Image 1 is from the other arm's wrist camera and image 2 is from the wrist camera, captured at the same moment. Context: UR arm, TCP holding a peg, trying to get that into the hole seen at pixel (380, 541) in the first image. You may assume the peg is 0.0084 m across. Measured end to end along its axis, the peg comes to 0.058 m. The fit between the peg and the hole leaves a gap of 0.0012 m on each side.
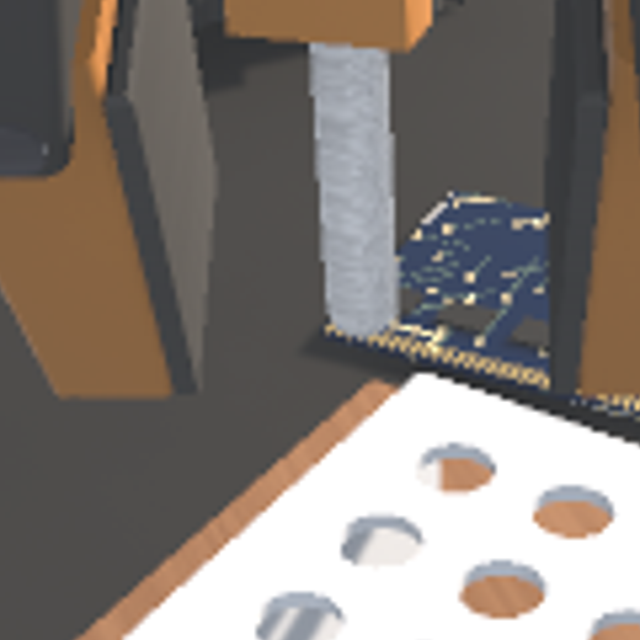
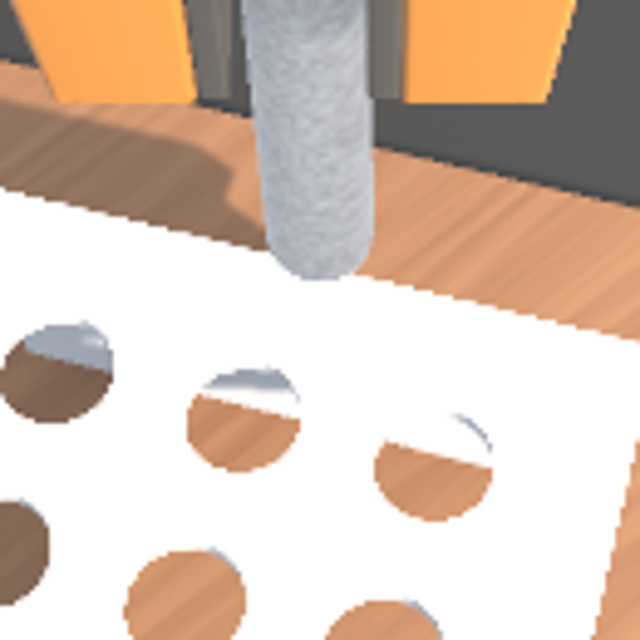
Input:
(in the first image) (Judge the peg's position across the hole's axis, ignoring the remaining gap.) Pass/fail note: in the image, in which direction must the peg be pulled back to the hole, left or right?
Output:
Right
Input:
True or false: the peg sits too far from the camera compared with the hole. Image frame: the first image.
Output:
True
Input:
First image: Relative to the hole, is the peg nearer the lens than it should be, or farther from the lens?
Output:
Farther
